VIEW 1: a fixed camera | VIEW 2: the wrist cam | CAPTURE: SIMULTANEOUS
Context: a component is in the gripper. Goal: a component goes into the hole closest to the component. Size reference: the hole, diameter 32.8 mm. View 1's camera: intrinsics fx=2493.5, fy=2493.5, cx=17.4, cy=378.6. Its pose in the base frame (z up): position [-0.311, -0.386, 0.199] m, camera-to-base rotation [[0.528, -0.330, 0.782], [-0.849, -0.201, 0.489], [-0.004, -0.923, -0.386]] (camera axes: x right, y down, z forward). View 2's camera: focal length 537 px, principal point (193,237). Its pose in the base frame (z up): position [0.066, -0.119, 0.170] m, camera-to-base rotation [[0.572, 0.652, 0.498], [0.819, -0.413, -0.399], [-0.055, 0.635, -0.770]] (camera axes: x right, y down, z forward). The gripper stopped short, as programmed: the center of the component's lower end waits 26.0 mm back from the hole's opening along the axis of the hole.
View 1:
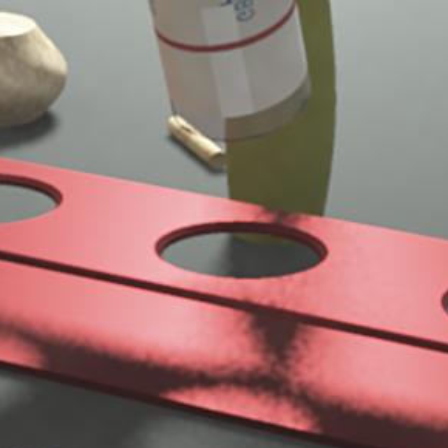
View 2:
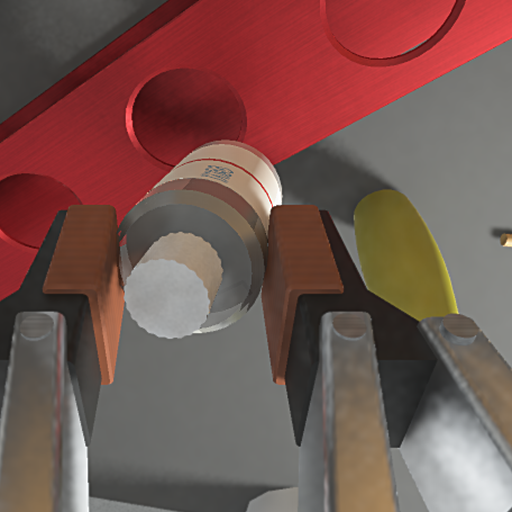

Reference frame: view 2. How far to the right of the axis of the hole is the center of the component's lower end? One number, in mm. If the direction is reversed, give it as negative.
13

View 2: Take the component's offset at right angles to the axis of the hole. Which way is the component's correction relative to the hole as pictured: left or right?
Left

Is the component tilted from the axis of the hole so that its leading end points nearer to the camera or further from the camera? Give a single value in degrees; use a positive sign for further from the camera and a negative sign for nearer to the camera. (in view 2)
18

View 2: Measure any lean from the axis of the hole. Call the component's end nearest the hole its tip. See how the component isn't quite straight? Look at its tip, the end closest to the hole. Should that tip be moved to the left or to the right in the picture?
Left

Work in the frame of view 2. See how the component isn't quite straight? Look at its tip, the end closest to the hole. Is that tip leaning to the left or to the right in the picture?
Right

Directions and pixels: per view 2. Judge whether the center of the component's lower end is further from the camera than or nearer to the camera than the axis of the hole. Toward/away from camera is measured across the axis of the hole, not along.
further
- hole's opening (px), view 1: (241,249)
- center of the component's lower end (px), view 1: (242,106)
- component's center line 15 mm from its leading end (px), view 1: (230,45)
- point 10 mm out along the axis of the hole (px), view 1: (242,202)
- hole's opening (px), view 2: (186,123)
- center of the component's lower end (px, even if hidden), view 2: (227,192)
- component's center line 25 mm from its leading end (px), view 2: (209,224)
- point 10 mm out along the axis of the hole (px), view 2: (183,140)
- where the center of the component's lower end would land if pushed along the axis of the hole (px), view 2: (228,143)
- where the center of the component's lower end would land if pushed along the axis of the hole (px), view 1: (238,226)
